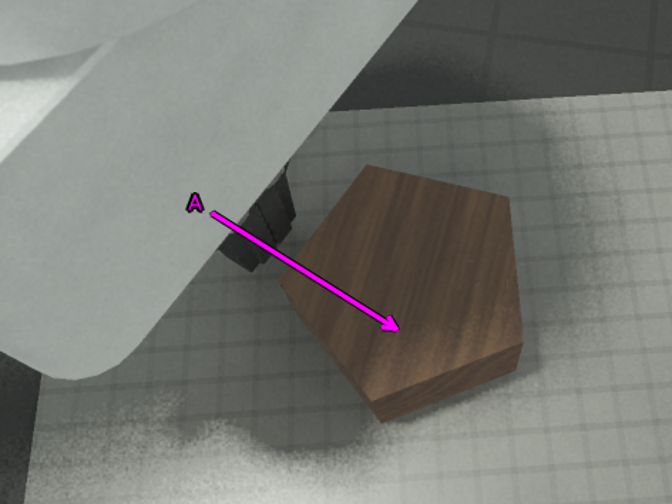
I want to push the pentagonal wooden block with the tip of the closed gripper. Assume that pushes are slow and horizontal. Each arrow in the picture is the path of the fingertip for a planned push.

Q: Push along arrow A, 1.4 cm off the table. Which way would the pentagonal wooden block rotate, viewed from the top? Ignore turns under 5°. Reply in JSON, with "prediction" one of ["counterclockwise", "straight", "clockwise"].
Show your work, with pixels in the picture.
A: The push goes from [212, 213] to [395, 328].
In the picture, it goes mostly right.
The center of mass is at [412, 291].
The push's line passes below the center of mass.
Pushing right, below the center of mass, turns it counterclockwise.
Answer: {"prediction": "counterclockwise"}
